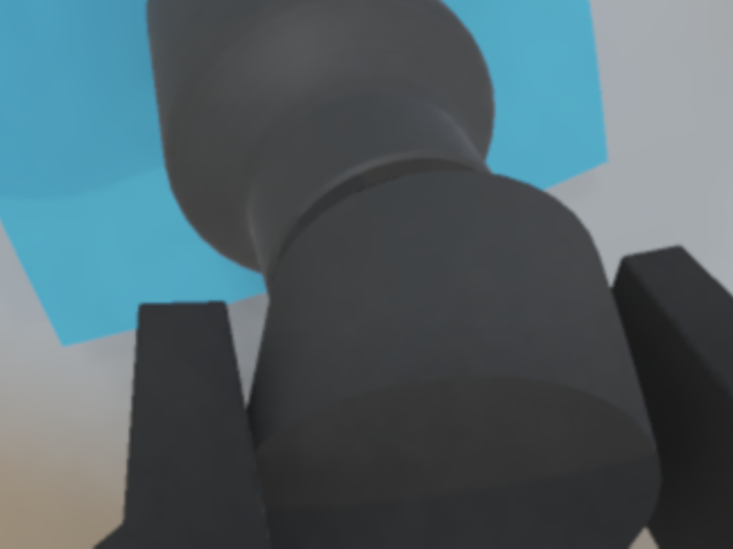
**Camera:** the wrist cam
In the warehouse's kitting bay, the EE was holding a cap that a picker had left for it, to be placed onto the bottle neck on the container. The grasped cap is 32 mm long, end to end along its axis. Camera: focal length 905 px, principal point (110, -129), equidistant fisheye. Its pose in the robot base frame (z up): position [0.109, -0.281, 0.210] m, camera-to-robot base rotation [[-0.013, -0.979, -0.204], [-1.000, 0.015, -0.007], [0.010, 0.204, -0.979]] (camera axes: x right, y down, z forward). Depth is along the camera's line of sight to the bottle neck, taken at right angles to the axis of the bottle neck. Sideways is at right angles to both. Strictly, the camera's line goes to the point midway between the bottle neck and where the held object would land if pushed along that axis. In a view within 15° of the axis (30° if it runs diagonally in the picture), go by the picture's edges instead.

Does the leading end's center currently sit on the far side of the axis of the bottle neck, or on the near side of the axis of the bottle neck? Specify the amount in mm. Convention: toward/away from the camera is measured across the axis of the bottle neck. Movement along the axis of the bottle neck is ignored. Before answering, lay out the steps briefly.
Leading end at (437, 310), bottle neck at (396, 265)
Gap along the axis ≈ 15.6 mm
Pushed straight on, it lands at (400, 237)
Its miss has a component of 23.1 px to the near side
Scale that way ≈ 5.54 px/mm
Offset = 23.1 / 5.54 = 4.2 mm
Answer: near side, 4.2 mm

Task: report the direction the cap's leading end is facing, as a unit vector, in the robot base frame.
[0.02, -0.27, -0.96]

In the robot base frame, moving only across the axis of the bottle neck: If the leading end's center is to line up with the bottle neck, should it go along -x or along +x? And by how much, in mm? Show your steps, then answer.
Move right ≈ -2.1 mm, along [0.47, -0.88, 0.00]
Move to the far side ≈ 4.2 mm, along [-0.88, -0.47, 0.00]
x: -2.1 × 0.47 + 4.2 × -0.88 = -4.7 mm
Answer: -x, 4.7 mm

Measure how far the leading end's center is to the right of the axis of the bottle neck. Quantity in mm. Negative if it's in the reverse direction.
2.1

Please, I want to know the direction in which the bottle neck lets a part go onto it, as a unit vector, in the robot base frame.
[0.00, 0.00, -1.00]

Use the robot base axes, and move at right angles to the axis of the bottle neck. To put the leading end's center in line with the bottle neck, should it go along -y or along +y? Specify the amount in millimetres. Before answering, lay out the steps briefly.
Move right ≈ -2.1 mm, along [0.47, -0.88, 0.00]
Move to the far side ≈ 4.2 mm, along [-0.88, -0.47, 0.00]
y: -2.1 × -0.88 + 4.2 × -0.47 = -0.1 mm
Answer: -y, 0.1 mm

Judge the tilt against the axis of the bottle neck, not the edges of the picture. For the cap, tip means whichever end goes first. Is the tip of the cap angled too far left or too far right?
Too far right

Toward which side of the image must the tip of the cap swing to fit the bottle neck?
Left

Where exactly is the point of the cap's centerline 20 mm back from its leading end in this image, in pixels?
(441, 433)

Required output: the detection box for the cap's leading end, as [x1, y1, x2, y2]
[270, 169, 602, 422]

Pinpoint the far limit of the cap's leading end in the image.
(481, 414)

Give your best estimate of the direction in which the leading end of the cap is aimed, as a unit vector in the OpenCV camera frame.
[0.26, -0.22, 0.94]

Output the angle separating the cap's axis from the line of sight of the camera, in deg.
40 degrees
